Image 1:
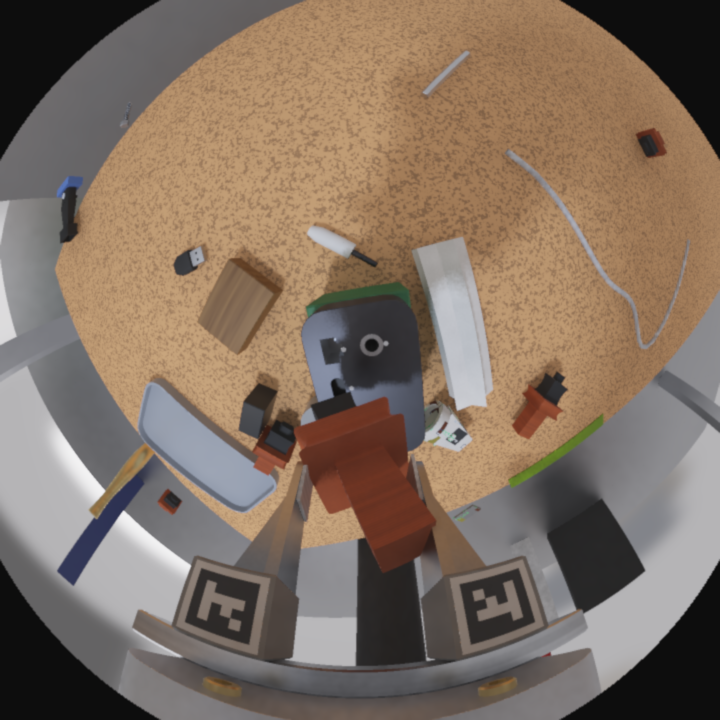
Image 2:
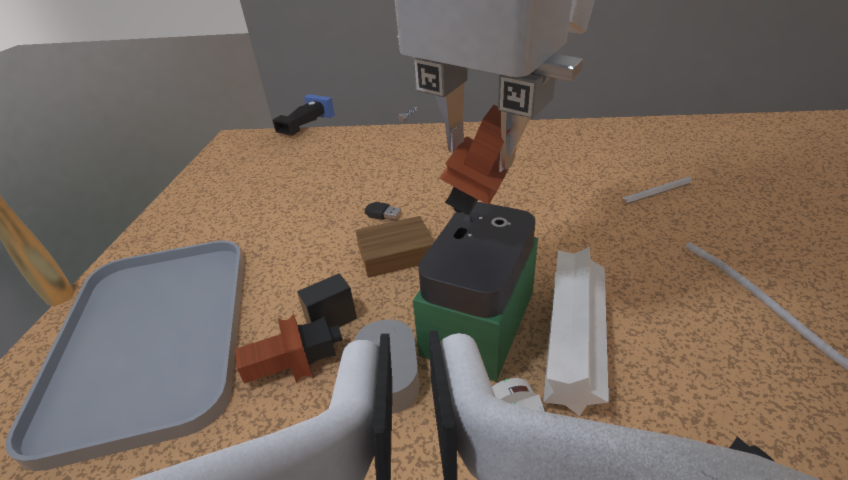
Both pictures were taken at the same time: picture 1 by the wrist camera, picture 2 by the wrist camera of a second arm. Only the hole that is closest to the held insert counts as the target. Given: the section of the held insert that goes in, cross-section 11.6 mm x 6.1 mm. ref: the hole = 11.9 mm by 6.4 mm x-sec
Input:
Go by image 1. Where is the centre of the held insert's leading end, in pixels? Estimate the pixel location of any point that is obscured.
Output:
(332, 412)
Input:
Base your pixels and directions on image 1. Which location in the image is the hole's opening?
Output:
(338, 389)
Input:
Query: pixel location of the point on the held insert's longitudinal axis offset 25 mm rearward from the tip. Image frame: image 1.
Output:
(353, 452)
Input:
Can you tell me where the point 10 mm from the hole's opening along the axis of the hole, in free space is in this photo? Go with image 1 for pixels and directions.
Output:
(335, 400)
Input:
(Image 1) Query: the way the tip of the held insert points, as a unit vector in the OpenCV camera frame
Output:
[-0.34, -0.33, 0.88]
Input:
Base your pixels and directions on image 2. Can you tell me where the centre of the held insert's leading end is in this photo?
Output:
(459, 206)
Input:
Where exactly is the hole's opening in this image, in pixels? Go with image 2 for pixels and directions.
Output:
(460, 233)
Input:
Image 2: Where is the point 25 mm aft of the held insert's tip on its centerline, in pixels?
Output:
(474, 174)
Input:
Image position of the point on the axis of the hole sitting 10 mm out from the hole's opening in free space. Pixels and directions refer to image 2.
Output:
(460, 219)
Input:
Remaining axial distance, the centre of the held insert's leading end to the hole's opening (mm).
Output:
19.1 mm
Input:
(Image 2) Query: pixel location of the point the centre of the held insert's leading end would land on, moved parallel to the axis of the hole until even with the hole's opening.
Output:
(460, 233)
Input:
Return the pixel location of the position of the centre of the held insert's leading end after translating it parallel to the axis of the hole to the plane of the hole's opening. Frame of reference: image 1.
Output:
(338, 389)
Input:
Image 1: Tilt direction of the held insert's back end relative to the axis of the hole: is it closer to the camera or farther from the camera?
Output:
Closer
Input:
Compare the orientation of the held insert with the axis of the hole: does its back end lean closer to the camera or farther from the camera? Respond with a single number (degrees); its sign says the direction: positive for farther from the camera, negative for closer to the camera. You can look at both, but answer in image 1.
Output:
-7
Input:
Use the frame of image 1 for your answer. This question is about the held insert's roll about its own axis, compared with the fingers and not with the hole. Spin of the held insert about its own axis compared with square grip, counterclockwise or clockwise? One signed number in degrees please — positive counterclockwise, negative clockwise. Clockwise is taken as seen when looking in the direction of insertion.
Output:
+11
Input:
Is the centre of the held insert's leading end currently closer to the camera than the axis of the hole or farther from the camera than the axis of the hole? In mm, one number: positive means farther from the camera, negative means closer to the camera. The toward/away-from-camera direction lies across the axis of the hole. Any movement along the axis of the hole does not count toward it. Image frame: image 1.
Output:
0.0
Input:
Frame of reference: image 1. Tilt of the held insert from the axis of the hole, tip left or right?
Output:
Left
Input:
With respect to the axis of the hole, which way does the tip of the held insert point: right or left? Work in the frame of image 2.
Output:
Left
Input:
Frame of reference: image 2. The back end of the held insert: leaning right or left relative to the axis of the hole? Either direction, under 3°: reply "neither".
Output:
Right
